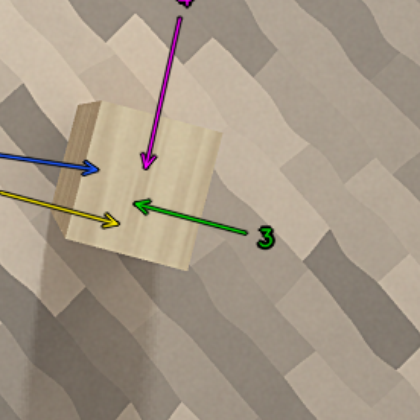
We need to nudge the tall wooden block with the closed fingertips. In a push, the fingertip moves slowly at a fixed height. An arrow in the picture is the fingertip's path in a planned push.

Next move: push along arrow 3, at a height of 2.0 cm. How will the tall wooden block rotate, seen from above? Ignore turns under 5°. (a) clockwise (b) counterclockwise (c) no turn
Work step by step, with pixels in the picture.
The push goes from [245, 233] to [135, 203].
In the picture, it goes mostly left.
The center of mass is at [125, 176]. Projected to the push's height, it's at [118, 173].
The push's line passes below the center of mass.
Pushing left, below the center of mass, turns it clockwise.
Answer: a
